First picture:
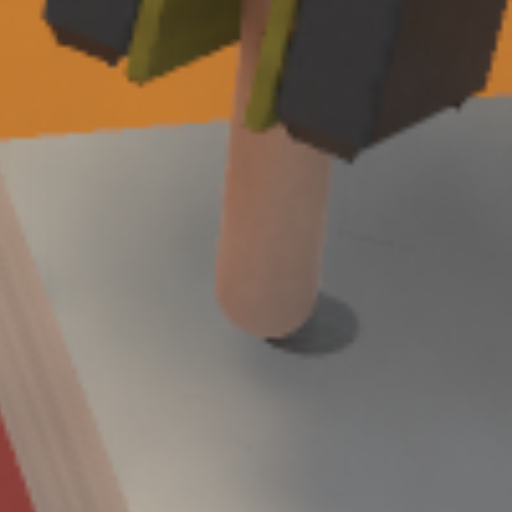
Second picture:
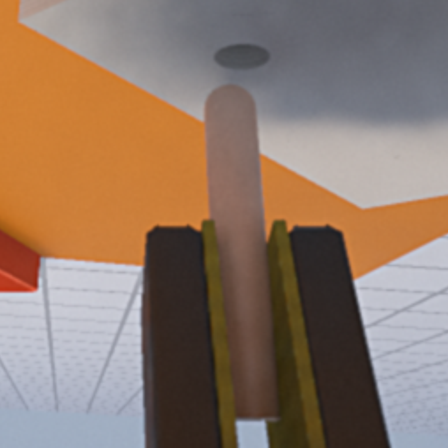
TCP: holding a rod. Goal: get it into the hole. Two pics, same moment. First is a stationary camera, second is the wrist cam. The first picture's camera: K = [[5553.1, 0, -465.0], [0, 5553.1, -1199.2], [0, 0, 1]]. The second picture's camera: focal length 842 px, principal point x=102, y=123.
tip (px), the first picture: x=261, y=326
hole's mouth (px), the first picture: x=306, y=322
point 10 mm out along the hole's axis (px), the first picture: x=315, y=137
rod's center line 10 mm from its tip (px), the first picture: x=281, y=144
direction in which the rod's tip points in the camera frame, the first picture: [-0.04, 0.92, 0.39]
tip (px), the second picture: x=228, y=86
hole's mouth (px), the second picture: x=241, y=57
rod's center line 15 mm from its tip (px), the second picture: x=238, y=249
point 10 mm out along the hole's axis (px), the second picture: x=242, y=164
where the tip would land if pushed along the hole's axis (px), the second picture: x=228, y=72
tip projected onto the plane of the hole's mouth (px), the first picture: x=260, y=352
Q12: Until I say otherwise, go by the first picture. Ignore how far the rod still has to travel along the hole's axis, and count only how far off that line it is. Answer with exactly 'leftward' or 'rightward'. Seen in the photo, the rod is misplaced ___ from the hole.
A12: leftward
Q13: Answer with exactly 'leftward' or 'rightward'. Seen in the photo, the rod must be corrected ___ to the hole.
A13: rightward
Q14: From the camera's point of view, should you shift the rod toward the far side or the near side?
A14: The far side
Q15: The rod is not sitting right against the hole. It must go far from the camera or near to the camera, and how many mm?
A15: Far from the camera, by 3 mm.
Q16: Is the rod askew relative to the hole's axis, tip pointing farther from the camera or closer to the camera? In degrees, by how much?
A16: 1 degree farther
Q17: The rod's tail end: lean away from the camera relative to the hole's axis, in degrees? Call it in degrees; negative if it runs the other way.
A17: -1
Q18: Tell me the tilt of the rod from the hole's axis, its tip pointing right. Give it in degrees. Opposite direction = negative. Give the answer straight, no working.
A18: -3
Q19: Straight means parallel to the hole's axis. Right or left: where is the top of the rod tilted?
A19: right
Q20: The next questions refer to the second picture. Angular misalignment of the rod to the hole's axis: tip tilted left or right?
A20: left
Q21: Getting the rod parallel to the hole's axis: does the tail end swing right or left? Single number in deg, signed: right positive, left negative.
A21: -3
